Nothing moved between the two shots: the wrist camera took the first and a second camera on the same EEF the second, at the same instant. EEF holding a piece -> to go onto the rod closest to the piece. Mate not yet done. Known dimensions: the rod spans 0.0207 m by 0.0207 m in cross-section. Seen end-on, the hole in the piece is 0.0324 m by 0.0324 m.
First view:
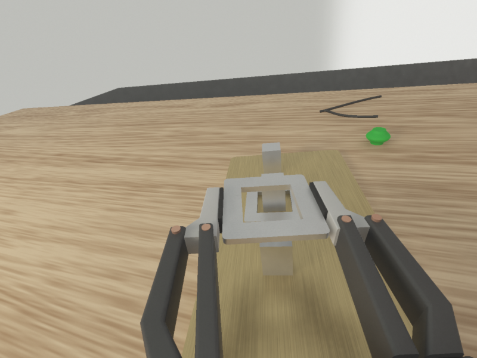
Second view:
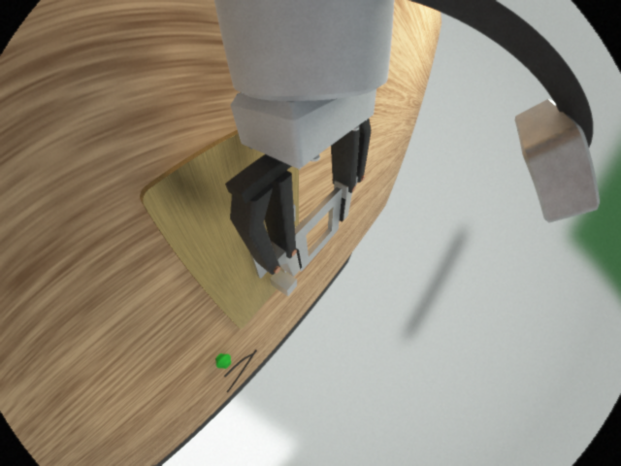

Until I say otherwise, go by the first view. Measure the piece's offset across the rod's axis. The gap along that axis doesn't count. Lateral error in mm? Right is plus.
-2.7 mm
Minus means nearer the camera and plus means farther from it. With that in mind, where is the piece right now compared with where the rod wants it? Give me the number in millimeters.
-2.7 mm
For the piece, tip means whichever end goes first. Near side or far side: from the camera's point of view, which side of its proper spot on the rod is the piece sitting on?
Near side
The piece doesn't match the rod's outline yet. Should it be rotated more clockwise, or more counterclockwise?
It should be rotated more clockwise.
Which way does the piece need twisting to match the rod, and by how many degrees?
Clockwise, 7°
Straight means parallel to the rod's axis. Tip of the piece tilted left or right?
Left
